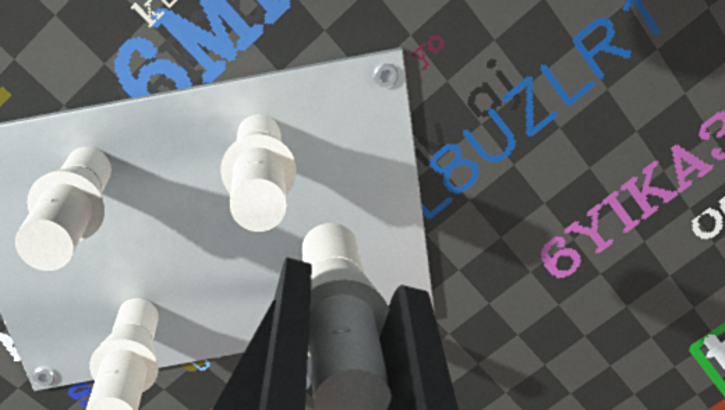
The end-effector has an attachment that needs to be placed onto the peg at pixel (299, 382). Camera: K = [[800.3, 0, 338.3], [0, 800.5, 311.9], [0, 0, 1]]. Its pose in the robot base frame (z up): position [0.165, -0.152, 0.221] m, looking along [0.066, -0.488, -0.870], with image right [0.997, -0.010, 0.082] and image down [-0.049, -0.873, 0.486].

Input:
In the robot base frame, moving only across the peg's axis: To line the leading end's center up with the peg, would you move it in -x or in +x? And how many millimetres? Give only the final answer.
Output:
8 mm -x

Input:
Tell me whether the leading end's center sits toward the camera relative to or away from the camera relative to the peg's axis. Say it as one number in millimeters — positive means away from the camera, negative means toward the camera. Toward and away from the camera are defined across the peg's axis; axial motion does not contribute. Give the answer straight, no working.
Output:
-40

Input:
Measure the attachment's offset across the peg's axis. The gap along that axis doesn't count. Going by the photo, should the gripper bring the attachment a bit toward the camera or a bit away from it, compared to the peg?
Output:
A bit away from the camera, 40 mm.

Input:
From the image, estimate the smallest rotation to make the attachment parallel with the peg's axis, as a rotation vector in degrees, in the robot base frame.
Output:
[-3, 0, 0]

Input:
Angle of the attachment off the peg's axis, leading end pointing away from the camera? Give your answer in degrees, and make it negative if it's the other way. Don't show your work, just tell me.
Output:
-3

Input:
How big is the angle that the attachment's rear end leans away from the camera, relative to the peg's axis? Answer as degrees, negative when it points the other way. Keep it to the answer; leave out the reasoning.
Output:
3

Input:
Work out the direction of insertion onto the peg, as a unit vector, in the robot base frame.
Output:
[0.00, 0.00, -1.00]

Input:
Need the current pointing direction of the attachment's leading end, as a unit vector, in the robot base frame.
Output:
[0.01, 0.05, -1.00]

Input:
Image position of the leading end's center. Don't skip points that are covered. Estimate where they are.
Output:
(330, 247)

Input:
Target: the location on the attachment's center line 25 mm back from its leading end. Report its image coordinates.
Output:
(339, 309)

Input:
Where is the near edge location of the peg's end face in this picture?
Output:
(297, 372)

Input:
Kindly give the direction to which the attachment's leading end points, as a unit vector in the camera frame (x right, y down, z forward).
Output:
[-0.08, -0.53, 0.85]

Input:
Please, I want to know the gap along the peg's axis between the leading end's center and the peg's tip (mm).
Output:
11

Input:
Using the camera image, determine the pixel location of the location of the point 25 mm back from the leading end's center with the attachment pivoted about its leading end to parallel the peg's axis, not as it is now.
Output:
(339, 303)

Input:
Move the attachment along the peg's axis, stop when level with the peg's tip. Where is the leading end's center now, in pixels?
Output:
(326, 227)
